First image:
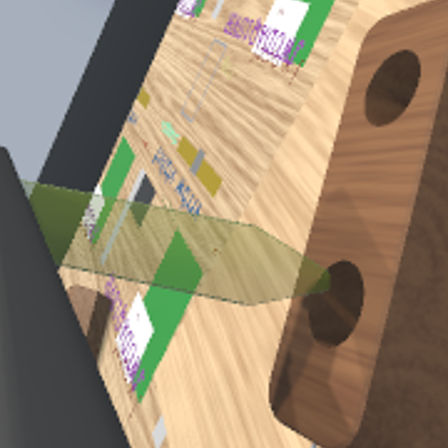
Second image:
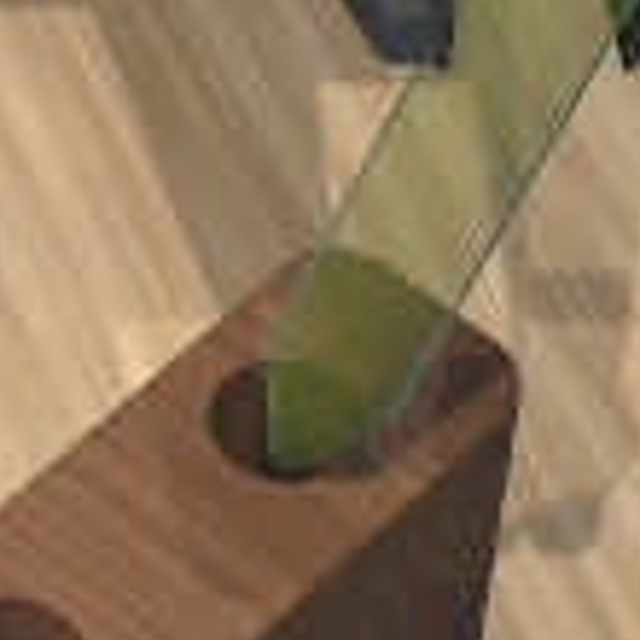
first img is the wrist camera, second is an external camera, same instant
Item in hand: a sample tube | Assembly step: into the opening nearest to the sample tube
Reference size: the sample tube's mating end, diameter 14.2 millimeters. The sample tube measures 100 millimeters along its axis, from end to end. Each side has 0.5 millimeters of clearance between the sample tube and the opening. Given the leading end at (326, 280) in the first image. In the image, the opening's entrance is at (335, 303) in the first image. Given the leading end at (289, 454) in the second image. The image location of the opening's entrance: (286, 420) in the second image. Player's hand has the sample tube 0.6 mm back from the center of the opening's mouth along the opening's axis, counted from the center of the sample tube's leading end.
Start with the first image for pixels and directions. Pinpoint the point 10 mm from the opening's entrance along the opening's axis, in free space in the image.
(280, 280)

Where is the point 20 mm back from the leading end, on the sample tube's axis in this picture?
(208, 256)

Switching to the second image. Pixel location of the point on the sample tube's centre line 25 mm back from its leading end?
(381, 291)

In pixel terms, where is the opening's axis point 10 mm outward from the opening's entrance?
(294, 353)

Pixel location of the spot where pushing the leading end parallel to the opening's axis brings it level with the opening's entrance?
(289, 458)

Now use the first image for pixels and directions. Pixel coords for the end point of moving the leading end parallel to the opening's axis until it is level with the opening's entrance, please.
(329, 282)

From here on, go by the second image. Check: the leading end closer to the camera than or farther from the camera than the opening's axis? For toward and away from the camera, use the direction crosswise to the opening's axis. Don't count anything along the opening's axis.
closer

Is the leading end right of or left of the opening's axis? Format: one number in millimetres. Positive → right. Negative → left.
0.7

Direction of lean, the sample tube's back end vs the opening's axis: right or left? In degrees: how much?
15 degrees right

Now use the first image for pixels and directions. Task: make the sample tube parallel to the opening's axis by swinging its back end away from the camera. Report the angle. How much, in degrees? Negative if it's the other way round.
-10

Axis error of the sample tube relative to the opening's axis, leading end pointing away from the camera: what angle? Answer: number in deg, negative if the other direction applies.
-10

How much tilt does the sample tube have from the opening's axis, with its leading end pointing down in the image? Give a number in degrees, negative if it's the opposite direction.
-11

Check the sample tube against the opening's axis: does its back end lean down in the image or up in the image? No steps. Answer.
down
